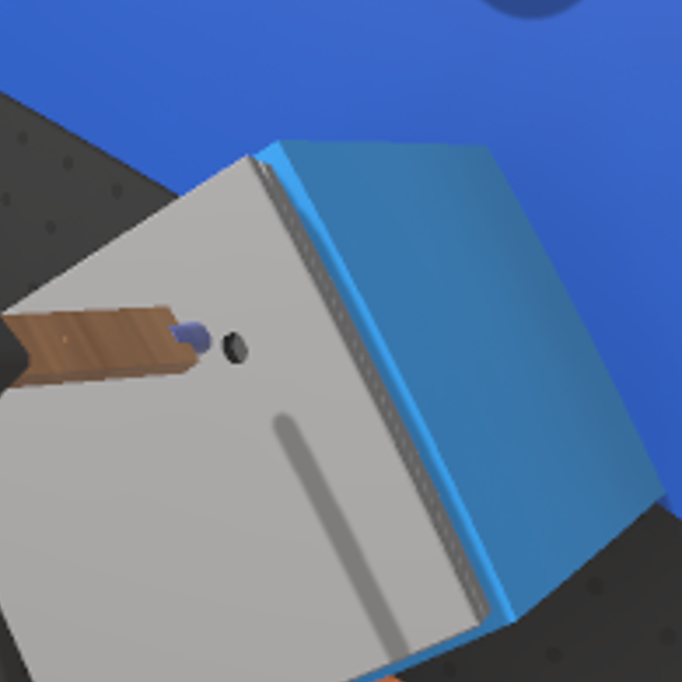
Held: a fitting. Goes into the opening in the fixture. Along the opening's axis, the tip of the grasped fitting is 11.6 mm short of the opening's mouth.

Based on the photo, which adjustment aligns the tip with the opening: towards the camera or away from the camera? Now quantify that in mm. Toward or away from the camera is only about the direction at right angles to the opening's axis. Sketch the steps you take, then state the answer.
Tip at (199, 338), opening at (234, 348)
Gap along the axis ≈ 11.6 mm
Pushed straight in, it lands at (230, 338)
Its miss has a component of 4.5 px away from the camera
Scale that way ≈ 6.13 px/mm
Offset = 4.5 / 6.13 = 0.7 mm
Answer: Towards, 0.7 mm

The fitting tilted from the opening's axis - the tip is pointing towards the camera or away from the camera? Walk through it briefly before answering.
If it were straight, the fitting would be seen about 24° from end-on
It's seen about 29° from end-on
Its tail end leans 29 - 24 = 5° away from the camera, so its tip points towards the camera
Answer: Towards
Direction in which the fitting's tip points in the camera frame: [0.59, -0.07, 0.80]
